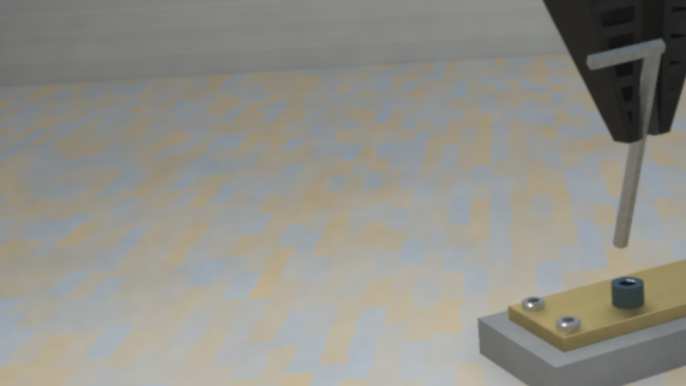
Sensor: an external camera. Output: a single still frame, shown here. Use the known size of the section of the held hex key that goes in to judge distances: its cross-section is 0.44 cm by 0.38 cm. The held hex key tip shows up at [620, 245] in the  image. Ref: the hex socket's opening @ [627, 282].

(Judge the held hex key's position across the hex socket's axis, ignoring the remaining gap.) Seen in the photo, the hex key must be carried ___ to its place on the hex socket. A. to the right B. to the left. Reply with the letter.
A
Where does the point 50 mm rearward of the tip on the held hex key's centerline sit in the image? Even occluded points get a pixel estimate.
[646, 89]
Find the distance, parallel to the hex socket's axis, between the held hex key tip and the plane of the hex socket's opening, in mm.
11.4 mm
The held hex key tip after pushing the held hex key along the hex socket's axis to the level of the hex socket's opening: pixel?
[621, 282]
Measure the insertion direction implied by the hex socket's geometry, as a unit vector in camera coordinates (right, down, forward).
[0.06, 0.97, 0.23]
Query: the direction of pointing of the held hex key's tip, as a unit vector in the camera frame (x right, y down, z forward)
[-0.09, 0.88, 0.46]
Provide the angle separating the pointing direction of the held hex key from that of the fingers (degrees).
19.2°
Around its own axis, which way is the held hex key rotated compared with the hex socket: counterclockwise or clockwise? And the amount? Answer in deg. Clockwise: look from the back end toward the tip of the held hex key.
Can't tell exactly from this view: somewhere between 0.0° and 37.0° counterclockwise. A closer look or another angle would help.
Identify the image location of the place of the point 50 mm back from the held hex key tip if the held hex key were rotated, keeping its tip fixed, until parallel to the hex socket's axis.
[613, 75]
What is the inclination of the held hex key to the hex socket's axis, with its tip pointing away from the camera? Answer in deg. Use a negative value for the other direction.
13.6
